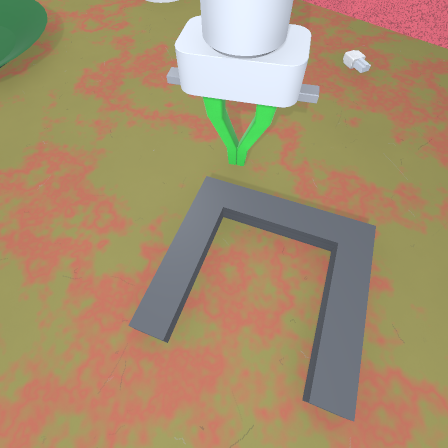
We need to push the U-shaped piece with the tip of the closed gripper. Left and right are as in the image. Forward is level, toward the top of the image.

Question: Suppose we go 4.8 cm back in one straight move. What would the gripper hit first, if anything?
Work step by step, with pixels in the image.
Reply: Path of the gripper's tip: (237, 160) to (238, 204)
Height above the table: 0.9 cm to 0.9 cm
After 2.6 cm, a finger hits the U-shaped piece at (228, 182).
Answer: The U-shaped piece
